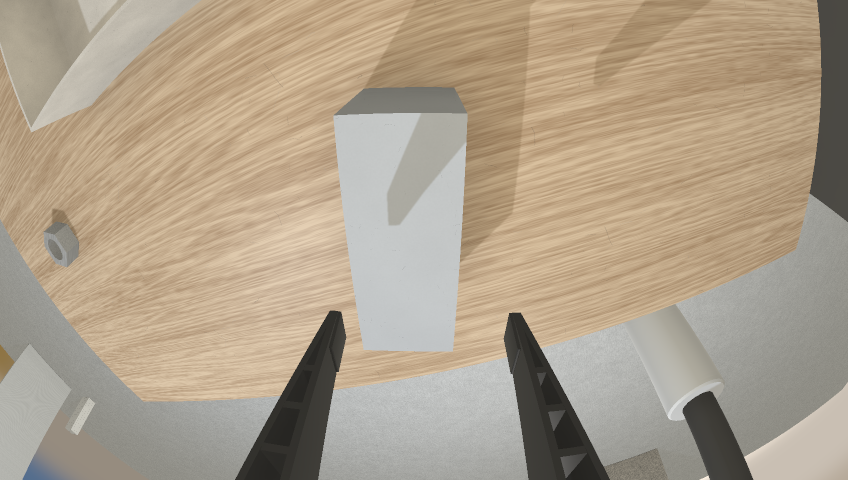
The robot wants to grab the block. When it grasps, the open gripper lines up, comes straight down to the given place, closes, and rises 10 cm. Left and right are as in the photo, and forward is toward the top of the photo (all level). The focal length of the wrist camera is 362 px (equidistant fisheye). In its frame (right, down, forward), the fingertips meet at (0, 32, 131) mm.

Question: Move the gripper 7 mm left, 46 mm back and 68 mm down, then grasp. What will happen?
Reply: It's held firmly, and lifts cleanly.

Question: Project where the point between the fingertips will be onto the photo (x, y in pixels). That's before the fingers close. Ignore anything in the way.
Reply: (414, 298)

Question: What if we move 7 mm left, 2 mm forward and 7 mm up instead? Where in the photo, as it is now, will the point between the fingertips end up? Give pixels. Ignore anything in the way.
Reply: (405, 337)

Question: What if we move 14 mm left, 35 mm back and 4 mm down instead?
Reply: (392, 373)
